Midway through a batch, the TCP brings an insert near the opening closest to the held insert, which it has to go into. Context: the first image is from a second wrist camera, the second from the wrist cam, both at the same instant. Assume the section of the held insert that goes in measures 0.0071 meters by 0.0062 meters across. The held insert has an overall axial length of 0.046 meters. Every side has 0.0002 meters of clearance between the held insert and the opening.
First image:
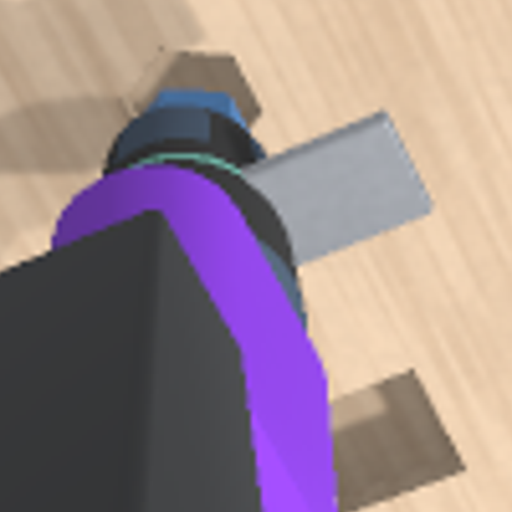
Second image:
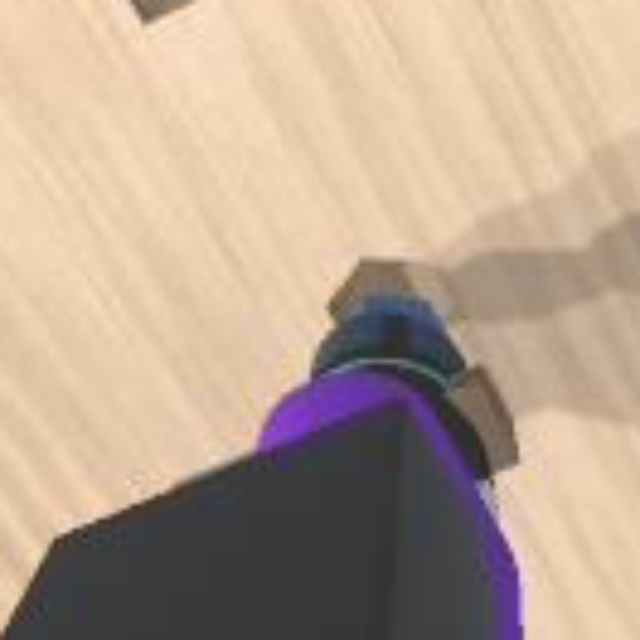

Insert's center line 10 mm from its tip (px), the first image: (191, 236)
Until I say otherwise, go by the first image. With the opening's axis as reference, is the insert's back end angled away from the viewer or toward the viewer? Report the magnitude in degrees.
0 degrees
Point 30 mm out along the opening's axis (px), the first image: (194, 453)
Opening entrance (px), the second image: (393, 312)
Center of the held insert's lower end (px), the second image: (393, 336)
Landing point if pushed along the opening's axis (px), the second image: (393, 312)
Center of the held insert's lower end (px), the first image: (190, 132)
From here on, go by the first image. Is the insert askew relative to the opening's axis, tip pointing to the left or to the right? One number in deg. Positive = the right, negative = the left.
0
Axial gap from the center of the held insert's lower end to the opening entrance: 3 mm
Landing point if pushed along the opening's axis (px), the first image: (190, 107)
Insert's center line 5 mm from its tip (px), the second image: (392, 384)
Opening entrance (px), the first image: (191, 108)
